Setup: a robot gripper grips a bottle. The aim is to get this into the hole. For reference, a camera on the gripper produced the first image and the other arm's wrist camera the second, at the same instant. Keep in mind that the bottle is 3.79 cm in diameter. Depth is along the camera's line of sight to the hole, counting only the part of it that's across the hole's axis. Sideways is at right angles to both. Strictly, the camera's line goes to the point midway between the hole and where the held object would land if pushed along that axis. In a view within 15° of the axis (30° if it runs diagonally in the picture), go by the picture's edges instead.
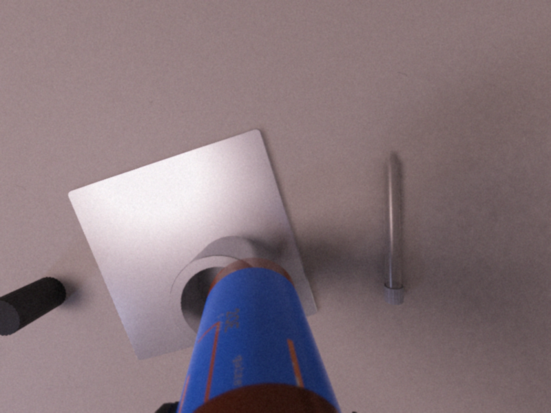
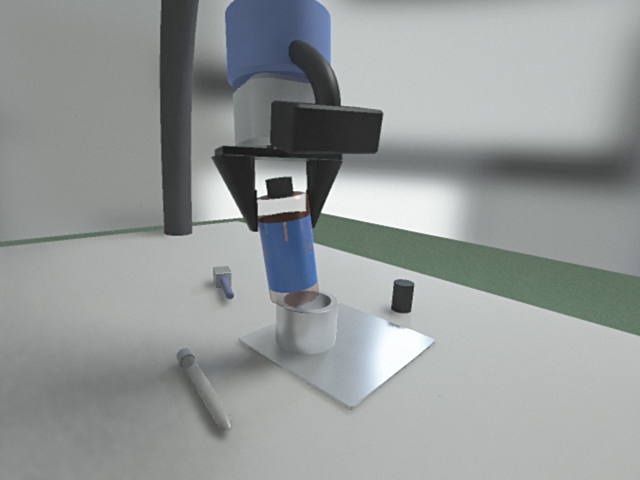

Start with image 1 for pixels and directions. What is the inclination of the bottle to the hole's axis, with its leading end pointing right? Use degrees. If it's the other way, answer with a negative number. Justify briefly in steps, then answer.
Leading end at (252, 296)
30 mm back along its center line: (255, 345)
If it were straight, that would be at (240, 341)
The difference has a component of 15.3 px right
At about 3.05 px/mm, that's 15.3 / 3.05 = 5.0 mm
Its tail end leans asin(5.0 / 30) = 10° that way, so its leading end points left
Final answer: -10
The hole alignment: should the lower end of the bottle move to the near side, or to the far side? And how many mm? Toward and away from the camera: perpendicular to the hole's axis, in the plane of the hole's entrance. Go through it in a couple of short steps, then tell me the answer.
Image 1: leading end at (252, 296), hole at (220, 305)
Image 2: leading end at (295, 296), hole at (307, 299)
Let g be the gap along the axis, d the offset away from image 1's camera, and s the offset to the right in image 1
s ≈ 12.1 mm
In image 1 it looks -8.9 mm out along the axis: 0.54 g + 0.84 d - 0.07 s = -8.9
In image 2 it looks 1.7 mm out along the axis: 0.92 g + 0.38 d - 0.06 s = 1.7
Solving: g = 9.0 mm, d = -15.4 mm
Final answer: 15.4 mm to the far side
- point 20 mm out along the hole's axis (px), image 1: (208, 331)
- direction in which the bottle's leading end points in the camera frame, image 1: [-0.11, -0.20, 0.97]
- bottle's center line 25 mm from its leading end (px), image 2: (290, 266)
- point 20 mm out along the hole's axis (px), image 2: (308, 276)
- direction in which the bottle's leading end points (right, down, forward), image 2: [0.11, 0.96, 0.27]
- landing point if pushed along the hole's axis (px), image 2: (294, 307)
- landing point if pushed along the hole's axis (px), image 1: (255, 286)
